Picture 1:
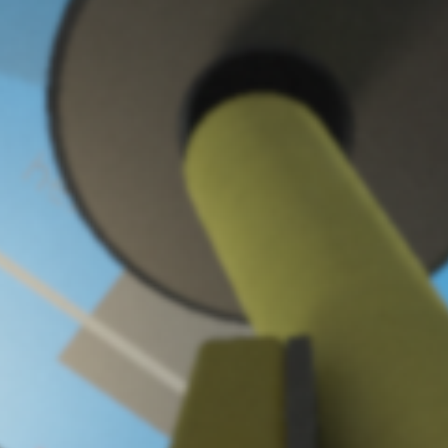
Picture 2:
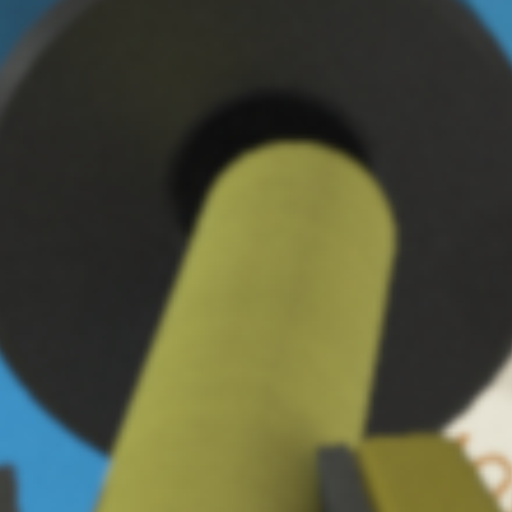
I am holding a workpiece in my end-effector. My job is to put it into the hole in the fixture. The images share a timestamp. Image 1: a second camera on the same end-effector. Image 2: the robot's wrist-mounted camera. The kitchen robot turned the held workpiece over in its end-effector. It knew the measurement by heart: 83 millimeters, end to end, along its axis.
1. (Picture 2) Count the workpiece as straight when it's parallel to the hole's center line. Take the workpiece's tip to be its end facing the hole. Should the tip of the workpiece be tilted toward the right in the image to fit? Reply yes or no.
no
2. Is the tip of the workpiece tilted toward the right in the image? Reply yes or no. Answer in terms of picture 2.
yes
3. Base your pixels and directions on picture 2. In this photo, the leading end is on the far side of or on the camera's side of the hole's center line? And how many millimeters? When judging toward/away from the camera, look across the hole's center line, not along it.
0 mm
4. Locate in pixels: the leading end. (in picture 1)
[258, 166]
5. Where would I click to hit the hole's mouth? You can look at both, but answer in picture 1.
[266, 129]
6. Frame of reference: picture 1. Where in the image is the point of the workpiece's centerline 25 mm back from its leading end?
[318, 268]
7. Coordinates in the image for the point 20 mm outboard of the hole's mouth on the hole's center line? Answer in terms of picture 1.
[265, 203]
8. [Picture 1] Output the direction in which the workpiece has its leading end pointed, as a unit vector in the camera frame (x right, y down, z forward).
[-0.10, -0.17, 0.98]
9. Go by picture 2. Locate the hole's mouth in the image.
[275, 195]
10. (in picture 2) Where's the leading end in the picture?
[297, 234]
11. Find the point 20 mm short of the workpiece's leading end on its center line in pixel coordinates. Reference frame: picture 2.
[270, 335]
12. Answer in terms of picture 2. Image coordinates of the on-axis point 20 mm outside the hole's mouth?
[305, 287]
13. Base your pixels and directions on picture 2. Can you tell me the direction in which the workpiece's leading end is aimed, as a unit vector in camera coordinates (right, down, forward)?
[0.26, -0.18, 0.95]
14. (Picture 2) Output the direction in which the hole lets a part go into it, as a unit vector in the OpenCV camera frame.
[0.08, -0.18, 0.98]
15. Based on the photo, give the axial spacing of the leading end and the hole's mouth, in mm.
10
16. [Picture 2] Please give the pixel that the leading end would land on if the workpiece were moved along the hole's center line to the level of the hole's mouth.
[283, 192]
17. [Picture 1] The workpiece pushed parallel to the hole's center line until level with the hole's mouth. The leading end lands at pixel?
[259, 132]
